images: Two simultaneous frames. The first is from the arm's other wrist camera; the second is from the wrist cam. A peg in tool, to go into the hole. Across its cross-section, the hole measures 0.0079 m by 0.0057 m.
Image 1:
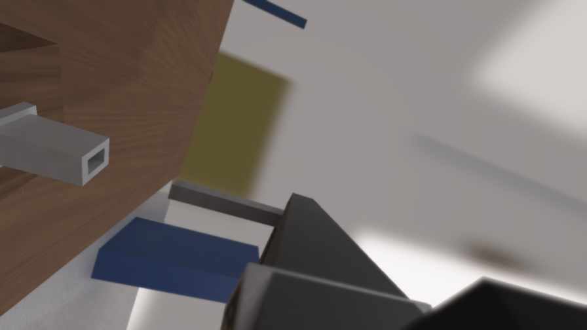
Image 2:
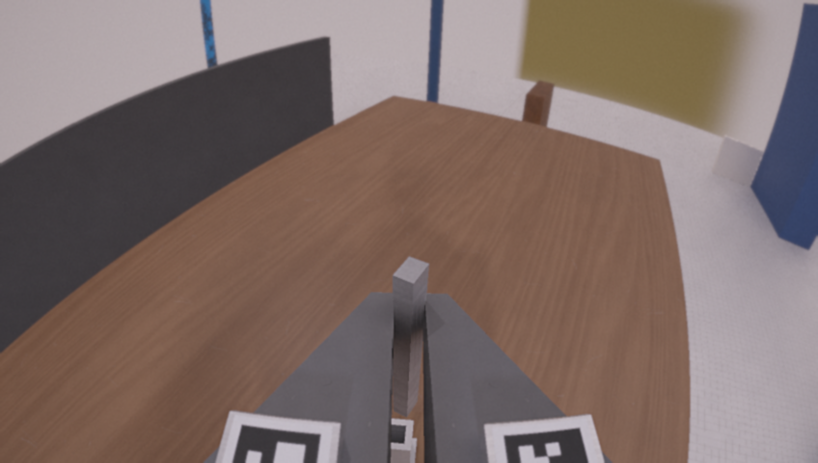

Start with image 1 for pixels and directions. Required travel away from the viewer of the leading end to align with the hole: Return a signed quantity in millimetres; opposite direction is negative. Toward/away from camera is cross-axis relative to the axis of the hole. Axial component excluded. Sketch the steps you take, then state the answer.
Image 1: leading end at x=172, y=188, hole at x=96, y=161
Image 2: leading end at x=405, y=406, hole at x=397, y=434
Let g be the gap along the axis, d the offset away from image 1's camera, and s the offset downward in image 1
s ≈ 1.8 mm
In image 1 it looks 21.8 mm out along the axis: 0.92 g + 0.4 d = 21.8
In image 2 it looks 2.3 mm across the axis (right is positive): 0.72 d + 0.69 s = 2.3
Solving: g = 23.1 mm, d = 1.5 mm
So: -1.5

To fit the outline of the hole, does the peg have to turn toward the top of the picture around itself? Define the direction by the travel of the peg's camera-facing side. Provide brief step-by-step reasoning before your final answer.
Across its leading end, its midline runs from x=170, y=195 to x=175, y=181
Matched to the hole, that would run from x=171, y=193 to x=174, y=182
So it's rolled about 24° toward the top of the picture
So: No

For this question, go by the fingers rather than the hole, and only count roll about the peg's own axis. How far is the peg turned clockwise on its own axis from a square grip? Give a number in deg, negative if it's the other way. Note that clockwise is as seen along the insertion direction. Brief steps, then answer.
Across its leading end, its midline runs from x=170, y=195 to x=175, y=181
Square in the fingers, that would run from x=172, y=193 to x=173, y=183
So it's rolled about 29° clockwise
So: 29

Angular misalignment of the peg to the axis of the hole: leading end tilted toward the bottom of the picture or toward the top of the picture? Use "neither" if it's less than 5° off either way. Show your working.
Leading end at x=172, y=188
30 mm back along its center line: x=258, y=212
If it were straight, that would be at x=258, y=212
The difference has a component of 0.0 px toward the top of the picture
At about 2.84 px/mm, that's 0.0 / 2.84 = 0.0 mm
Its back end leans asin(0.0 / 30) = 0° that way
So: neither

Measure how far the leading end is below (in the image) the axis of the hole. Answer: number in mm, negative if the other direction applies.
1.8

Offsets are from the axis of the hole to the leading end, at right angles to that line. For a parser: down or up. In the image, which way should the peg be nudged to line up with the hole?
up
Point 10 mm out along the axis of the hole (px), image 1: x=131, y=170
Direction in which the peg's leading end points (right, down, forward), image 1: [-0.92, -0.31, -0.22]
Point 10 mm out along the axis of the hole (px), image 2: x=398, y=422
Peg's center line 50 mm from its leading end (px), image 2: x=410, y=301
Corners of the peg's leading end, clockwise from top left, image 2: x=404, y=394, x=417, y=401, x=406, y=417, x=393, y=411
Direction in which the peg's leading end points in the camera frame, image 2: [-0.03, 0.81, 0.59]
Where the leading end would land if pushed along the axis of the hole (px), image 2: x=404, y=434
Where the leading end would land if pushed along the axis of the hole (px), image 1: x=96, y=167
